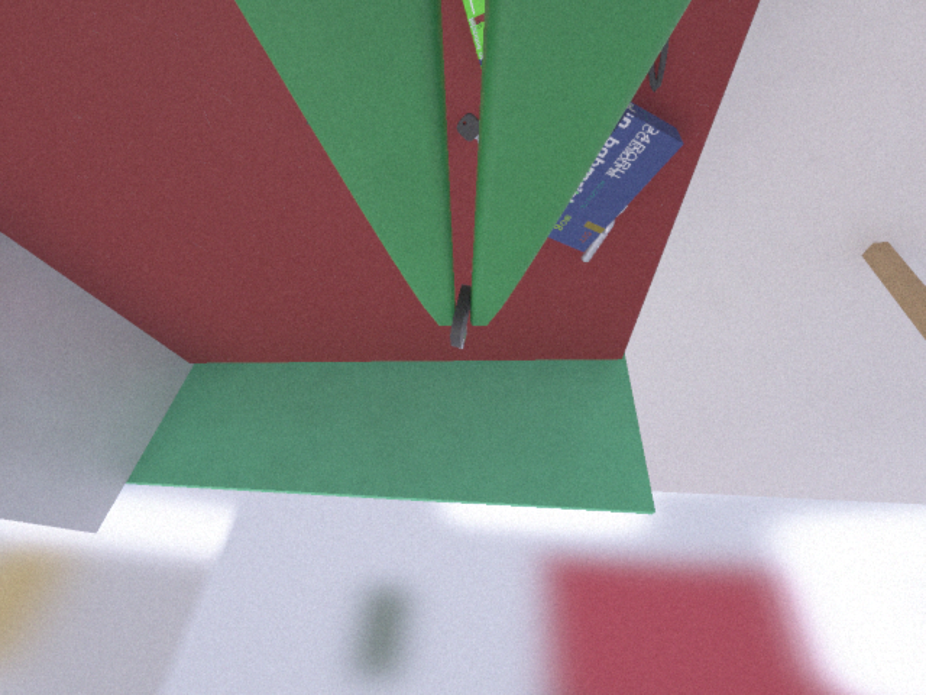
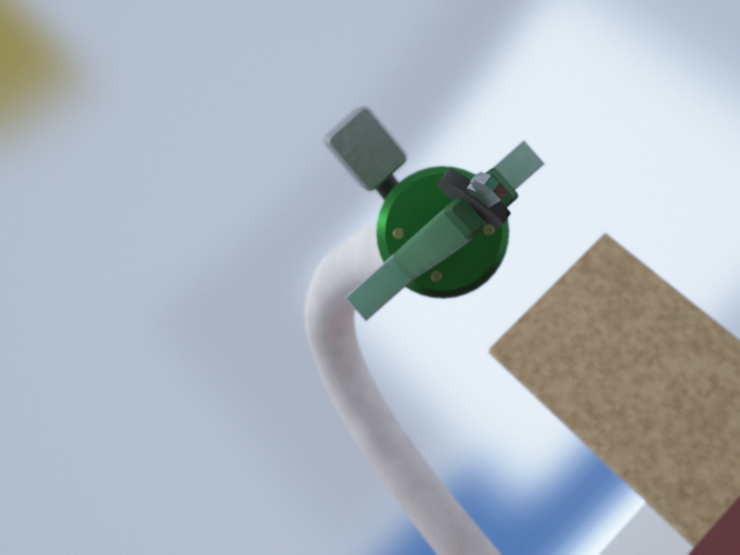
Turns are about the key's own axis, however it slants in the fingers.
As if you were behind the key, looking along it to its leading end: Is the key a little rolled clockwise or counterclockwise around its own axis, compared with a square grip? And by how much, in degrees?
clockwise, 12°

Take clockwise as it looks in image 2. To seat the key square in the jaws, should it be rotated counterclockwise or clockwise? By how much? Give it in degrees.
clockwise, 12°
